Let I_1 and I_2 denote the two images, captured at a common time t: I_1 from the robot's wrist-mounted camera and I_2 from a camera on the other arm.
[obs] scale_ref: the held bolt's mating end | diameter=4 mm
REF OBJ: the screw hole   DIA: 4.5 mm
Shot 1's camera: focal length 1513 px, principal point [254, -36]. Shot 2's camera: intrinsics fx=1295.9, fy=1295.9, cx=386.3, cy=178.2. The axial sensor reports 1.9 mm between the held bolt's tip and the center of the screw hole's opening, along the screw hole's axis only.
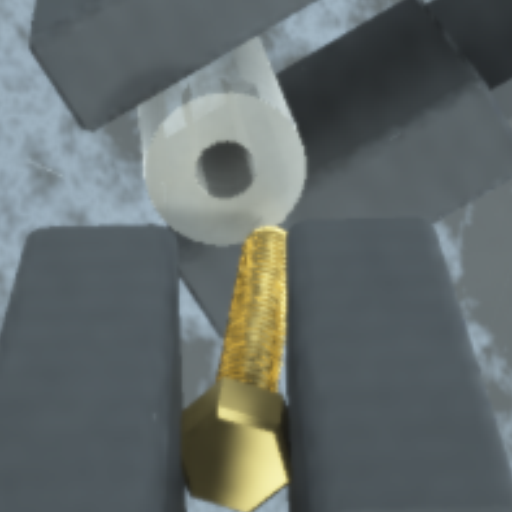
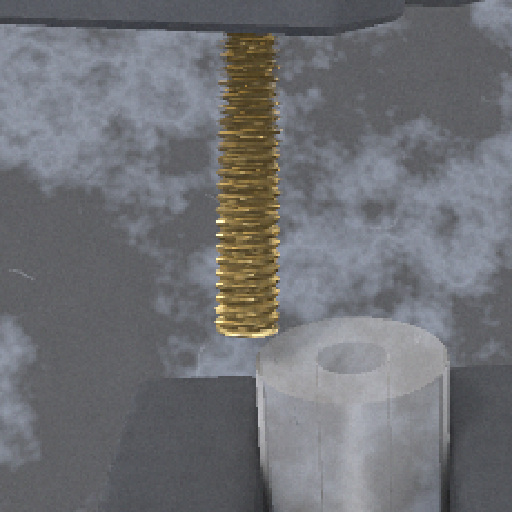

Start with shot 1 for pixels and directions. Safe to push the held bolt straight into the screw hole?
Not yet. Swing the held bolt's tail end 11.7° to the right, pivoting on its tip. Shift the held bolt 1.5 mm to the left and 6.1 mm nearer to the camera. Then guide it straight in.
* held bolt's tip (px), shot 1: [269, 249]
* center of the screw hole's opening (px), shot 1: [225, 169]
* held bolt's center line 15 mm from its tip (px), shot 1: [251, 359]
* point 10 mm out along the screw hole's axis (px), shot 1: [239, 223]
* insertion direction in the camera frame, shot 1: [-0.11, -0.23, 0.97]
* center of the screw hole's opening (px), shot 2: [352, 357]
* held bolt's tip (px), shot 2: [247, 330]
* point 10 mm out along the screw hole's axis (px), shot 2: [347, 203]
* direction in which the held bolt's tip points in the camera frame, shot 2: [-0.02, 0.99, 0.12]
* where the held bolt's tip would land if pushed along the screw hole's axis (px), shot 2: [248, 359]
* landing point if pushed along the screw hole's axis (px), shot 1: [266, 239]
